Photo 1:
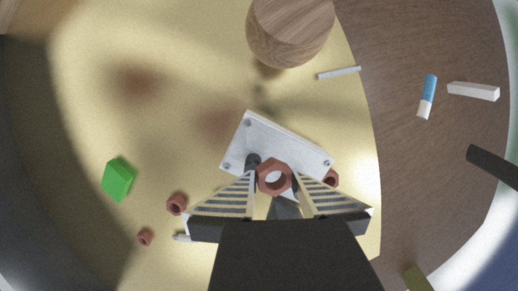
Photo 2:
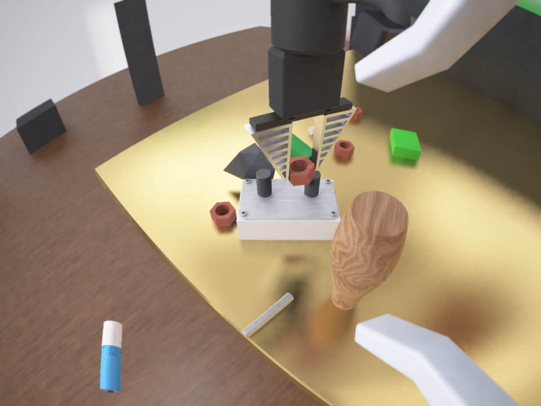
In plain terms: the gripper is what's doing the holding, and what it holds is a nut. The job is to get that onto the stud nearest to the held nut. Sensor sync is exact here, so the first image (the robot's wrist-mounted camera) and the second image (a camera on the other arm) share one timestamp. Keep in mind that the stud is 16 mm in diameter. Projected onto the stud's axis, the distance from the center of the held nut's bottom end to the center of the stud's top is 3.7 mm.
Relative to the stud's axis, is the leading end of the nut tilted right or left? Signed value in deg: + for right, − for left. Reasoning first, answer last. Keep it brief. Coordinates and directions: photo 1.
Leading end at [271, 173]
10 mm back along its center line: [274, 178]
If it were straight, that would be at [272, 178]
The difference has a component of 2.4 px right
At about 1.3 px/mm, that's 2.4 / 1.3 = 1.8 mm
Its back end leans asin(1.8 / 10) = 10° that way, so its leading end points left
Answer: -10
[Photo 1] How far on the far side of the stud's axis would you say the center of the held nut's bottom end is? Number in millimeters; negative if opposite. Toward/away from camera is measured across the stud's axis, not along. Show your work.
Photo 1: leading end at [271, 173], stud at [252, 172]
Photo 2: leading end at [300, 175], stud at [313, 173]
Let g be the gap along the axis, d the offset away from photo 1's camera, and s the offset to the right in photo 1
s ≈ 15.5 mm
In photo 1 it looks -0.5 mm out along the axis: 0.44 g + 0.89 d - 0.1 s = -0.5
In photo 2 it looks -3.5 mm out along the axis: 0.77 g + 0.51 d - 0.39 s = -3.5
Solving: g = 3.8 mm, d = -0.7 mm
Answer: -0.7
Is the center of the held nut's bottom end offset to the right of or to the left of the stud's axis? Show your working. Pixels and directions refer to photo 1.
Leading end at [271, 173], stud at [252, 172]
Gap along the axis ≈ 3.7 mm
Pushed straight on, it lands at [271, 171]
Its miss has a component of 18.6 px right
Scale that way ≈ 1.2 px/mm
Offset = 18.6 / 1.2 = 15.5 mm
Answer: right
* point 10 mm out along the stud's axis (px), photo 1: [252, 178]
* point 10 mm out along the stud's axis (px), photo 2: [313, 165]
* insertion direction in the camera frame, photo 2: [0.03, 0.70, 0.72]
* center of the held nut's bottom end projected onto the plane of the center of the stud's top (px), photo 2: [300, 178]
